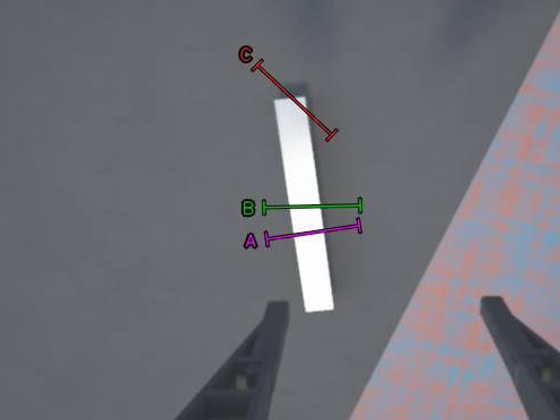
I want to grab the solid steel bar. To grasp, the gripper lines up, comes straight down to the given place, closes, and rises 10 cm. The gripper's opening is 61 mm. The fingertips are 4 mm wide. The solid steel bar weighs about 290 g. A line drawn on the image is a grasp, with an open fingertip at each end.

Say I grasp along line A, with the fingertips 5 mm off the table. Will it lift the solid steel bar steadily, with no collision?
Yes
